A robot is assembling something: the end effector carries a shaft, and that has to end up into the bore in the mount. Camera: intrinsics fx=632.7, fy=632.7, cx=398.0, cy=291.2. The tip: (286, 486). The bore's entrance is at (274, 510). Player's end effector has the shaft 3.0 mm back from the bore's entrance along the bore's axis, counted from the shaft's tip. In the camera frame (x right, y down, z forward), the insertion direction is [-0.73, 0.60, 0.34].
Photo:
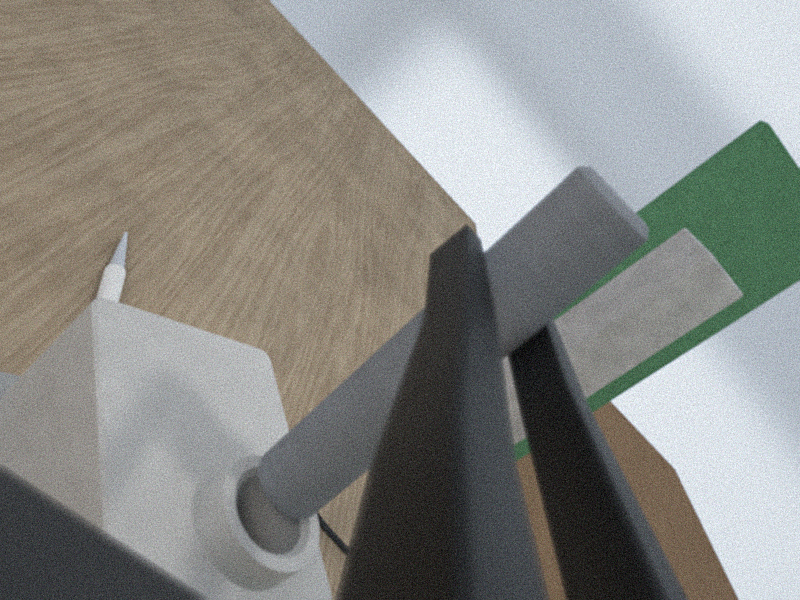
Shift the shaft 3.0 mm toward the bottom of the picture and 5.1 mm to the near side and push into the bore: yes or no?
No. Tilt the shaft's rear end 4 degrees toward the bottom of the picture, pivoting on its tip. Then make that move, and slide it straight in.
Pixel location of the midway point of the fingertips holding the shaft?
(492, 285)
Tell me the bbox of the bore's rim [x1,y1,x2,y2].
[240, 472, 305, 551]
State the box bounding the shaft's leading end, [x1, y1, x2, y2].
[260, 457, 312, 515]
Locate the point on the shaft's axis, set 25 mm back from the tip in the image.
(353, 428)
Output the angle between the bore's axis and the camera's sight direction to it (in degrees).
50 degrees
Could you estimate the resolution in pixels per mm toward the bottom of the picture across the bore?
4.3
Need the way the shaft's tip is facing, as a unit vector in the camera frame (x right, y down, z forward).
[-0.68, 0.64, 0.36]
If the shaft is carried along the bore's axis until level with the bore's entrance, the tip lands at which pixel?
(278, 491)
